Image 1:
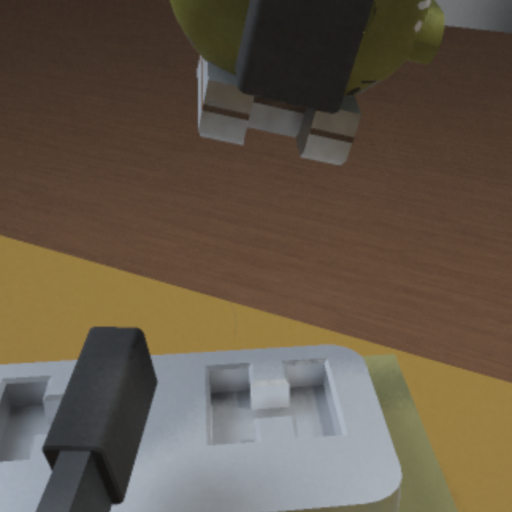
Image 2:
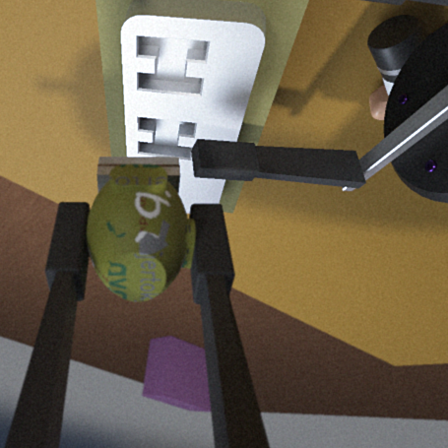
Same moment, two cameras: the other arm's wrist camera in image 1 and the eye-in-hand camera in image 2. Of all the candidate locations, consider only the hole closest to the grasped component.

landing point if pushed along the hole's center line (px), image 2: x=163, y=66
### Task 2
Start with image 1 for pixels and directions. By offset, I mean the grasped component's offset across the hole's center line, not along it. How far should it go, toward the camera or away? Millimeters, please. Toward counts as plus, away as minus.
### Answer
+3.4 mm
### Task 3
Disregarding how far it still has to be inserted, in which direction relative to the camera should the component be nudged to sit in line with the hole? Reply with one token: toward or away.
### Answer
toward
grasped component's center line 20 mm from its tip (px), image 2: x=137, y=222
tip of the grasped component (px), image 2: x=138, y=184
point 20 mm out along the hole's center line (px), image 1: x=270, y=328
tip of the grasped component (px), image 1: x=267, y=119
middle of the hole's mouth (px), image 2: x=170, y=67
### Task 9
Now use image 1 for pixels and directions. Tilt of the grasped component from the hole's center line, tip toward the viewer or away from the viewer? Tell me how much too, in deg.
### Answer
8° away
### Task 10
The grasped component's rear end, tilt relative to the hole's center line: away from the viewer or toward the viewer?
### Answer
toward
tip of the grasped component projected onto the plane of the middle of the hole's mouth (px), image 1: x=272, y=389
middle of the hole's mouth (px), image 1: x=272, y=398
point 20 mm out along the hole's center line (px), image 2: x=164, y=98
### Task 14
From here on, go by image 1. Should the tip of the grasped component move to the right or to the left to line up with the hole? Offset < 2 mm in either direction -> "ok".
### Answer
ok
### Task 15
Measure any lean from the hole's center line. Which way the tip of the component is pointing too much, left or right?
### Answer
It points too much to the left.
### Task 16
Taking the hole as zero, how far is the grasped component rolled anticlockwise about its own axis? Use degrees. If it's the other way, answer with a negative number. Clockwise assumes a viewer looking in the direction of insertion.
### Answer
0
